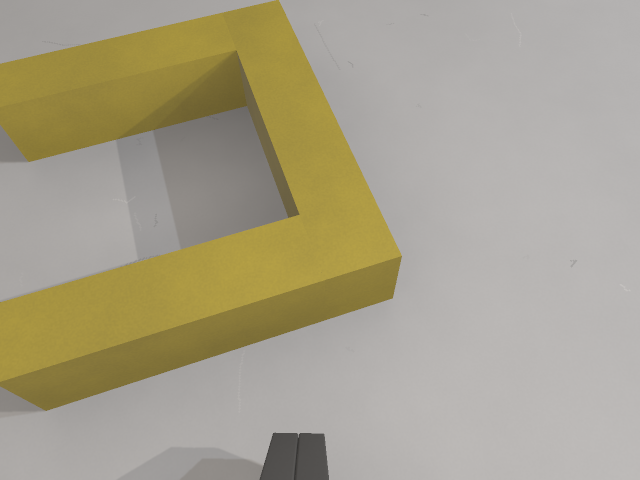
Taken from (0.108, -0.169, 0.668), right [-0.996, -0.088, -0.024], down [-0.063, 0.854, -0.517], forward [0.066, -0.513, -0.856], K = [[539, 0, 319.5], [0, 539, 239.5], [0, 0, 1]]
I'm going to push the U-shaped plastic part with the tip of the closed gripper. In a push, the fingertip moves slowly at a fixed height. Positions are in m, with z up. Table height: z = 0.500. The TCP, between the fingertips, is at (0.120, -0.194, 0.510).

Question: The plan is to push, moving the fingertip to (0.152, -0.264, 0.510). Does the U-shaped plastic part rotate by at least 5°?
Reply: No.

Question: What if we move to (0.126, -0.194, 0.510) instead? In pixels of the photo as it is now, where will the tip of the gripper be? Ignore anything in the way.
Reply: (278, 453)
